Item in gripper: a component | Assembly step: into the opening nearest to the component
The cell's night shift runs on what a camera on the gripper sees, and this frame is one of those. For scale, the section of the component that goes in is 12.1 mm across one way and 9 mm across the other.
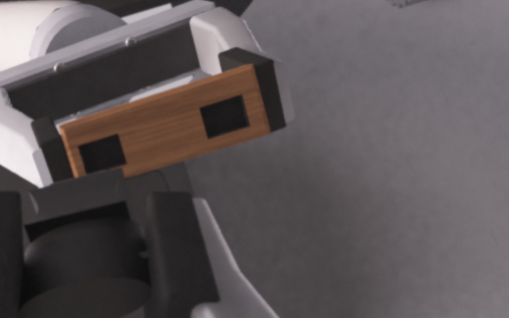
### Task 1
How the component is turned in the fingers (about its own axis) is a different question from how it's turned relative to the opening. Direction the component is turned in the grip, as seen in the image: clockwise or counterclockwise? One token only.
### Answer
counterclockwise
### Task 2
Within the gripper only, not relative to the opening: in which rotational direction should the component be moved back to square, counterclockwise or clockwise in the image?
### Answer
Clockwise
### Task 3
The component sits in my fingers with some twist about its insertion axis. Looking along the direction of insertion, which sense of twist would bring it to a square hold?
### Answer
Clockwise
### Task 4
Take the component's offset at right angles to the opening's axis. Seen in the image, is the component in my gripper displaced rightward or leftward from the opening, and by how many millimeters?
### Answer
Leftward, 1.7 mm
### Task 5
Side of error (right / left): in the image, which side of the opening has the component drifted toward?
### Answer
Left
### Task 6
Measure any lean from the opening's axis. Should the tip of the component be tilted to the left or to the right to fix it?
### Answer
The tip should be tilted to the right.
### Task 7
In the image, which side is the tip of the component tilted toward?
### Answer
Left
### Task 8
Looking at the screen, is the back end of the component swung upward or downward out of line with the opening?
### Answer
downward
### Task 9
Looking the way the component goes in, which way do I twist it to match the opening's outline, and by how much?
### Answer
Counterclockwise, 2.6°
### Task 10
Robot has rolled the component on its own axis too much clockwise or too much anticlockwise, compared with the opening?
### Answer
clockwise
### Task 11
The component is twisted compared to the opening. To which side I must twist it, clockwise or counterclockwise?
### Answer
Counterclockwise
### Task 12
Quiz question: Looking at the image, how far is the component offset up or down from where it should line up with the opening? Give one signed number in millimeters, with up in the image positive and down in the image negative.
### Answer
-1.6 mm
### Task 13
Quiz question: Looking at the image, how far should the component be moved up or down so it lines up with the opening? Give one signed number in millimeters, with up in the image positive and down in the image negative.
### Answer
+1.6 mm
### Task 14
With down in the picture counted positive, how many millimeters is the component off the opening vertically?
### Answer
1.6 mm
